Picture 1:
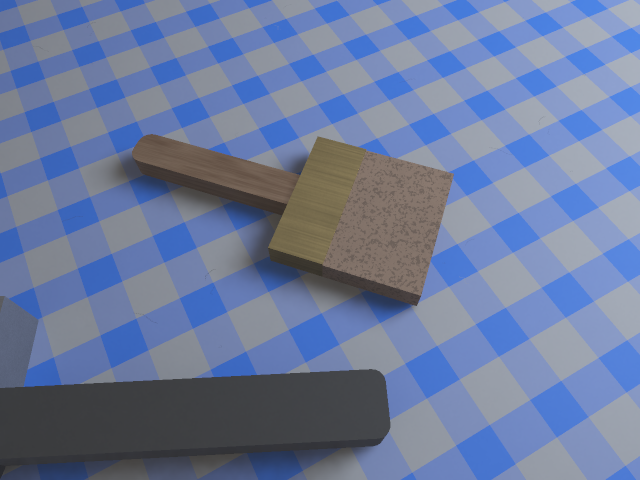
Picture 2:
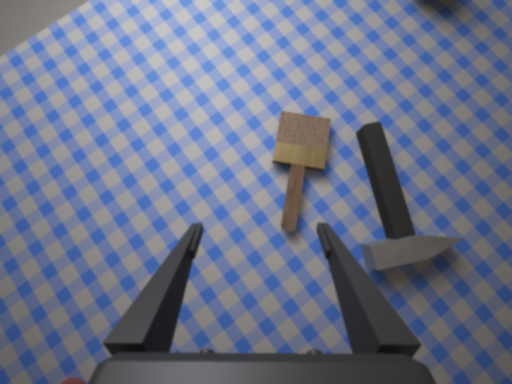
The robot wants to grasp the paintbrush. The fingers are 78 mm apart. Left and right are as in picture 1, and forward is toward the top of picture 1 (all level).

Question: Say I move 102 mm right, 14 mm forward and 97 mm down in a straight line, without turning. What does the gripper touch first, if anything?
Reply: Nothing
